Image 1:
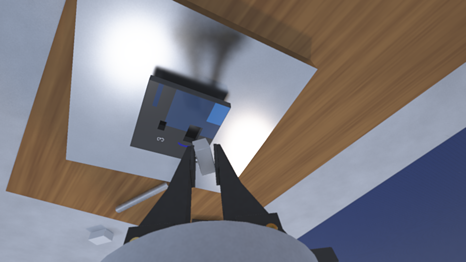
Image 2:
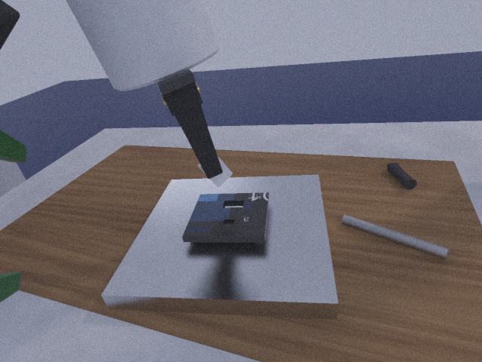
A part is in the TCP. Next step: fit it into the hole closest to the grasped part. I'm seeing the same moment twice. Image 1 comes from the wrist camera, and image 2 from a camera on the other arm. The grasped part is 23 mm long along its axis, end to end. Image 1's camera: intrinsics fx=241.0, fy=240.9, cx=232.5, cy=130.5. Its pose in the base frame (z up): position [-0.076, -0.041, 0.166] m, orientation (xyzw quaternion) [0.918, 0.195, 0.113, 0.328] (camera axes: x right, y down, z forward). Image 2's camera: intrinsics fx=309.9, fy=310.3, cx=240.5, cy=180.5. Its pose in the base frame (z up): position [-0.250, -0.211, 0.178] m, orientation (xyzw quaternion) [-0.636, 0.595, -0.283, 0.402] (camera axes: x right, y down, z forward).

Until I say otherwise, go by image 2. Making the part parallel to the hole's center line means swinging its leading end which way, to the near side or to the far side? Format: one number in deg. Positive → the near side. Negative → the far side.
-5
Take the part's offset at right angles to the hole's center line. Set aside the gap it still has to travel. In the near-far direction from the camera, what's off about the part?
It's too far from the camera.
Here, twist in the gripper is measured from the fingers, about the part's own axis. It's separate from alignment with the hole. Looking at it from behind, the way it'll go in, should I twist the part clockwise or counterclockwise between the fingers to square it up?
clockwise
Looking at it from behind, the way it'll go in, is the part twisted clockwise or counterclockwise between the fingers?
counterclockwise
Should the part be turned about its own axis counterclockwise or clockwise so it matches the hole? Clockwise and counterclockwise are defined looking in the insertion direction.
clockwise
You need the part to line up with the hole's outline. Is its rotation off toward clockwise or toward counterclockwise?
It's off toward counterclockwise.
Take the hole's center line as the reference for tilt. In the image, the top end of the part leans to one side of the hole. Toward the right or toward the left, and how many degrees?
Toward the left, 29°
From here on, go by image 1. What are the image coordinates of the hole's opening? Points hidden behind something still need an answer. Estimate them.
[192, 134]
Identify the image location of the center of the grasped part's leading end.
[201, 151]
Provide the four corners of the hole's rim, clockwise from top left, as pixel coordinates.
[190, 124], [202, 128], [194, 144], [182, 140]
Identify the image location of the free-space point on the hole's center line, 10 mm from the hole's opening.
[191, 143]
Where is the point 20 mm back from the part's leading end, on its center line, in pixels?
[205, 160]
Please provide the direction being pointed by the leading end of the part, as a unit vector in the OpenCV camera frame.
[-0.23, -0.20, 0.95]
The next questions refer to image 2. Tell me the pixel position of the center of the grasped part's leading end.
[224, 179]
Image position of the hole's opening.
[233, 204]
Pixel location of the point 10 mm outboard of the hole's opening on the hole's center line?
[231, 194]
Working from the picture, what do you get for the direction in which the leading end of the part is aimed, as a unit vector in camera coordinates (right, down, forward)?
[0.59, 0.69, 0.41]
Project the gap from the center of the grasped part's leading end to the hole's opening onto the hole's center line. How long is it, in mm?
21.2 mm
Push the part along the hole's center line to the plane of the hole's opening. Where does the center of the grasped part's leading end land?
[227, 200]
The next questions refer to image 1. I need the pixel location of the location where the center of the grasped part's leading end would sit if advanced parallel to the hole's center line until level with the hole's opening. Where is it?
[202, 131]
